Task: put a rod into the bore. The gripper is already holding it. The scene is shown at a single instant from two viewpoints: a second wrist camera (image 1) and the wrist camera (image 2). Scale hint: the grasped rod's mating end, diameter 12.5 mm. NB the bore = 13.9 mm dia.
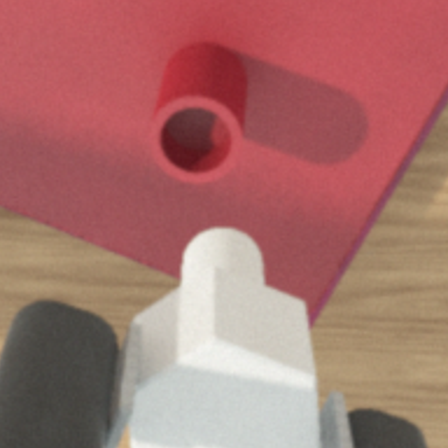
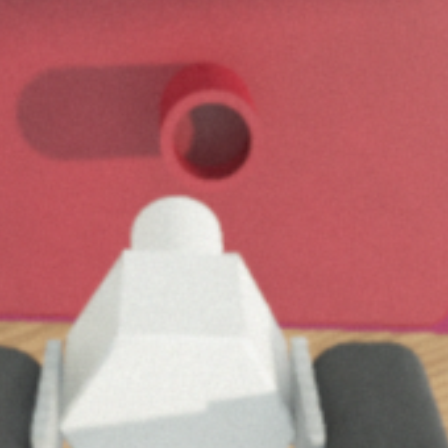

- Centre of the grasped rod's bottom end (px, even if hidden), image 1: (222, 261)
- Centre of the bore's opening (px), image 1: (195, 140)
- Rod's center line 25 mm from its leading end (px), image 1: (223, 333)
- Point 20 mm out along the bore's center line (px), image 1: (187, 189)
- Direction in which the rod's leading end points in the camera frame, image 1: [-0.03, -0.50, 0.87]
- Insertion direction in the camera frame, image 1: [0.04, -0.59, 0.80]
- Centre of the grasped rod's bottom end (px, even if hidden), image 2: (175, 234)
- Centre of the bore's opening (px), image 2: (212, 142)
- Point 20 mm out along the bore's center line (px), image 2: (217, 170)
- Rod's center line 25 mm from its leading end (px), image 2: (177, 316)
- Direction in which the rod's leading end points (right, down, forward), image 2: [-0.03, -0.50, 0.87]
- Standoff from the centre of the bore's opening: 45 mm
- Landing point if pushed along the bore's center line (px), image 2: (171, 159)
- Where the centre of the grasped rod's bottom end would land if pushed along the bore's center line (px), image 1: (235, 140)

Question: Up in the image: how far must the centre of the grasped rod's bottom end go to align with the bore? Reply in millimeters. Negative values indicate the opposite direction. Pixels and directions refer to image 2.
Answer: +3

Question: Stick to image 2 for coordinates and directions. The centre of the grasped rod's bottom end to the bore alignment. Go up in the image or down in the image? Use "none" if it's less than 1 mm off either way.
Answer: Up

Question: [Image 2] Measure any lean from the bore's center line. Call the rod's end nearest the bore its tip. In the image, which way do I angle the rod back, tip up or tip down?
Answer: Tip down

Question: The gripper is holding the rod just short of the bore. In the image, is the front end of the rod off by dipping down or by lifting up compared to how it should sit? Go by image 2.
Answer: up

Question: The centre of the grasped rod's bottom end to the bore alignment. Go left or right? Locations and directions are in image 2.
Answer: Right

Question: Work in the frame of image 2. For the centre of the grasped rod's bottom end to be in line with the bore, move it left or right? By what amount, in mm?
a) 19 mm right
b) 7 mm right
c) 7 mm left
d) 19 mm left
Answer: b

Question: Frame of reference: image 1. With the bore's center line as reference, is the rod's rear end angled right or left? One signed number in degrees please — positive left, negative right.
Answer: -2

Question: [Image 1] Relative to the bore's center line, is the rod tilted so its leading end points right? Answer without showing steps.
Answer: No
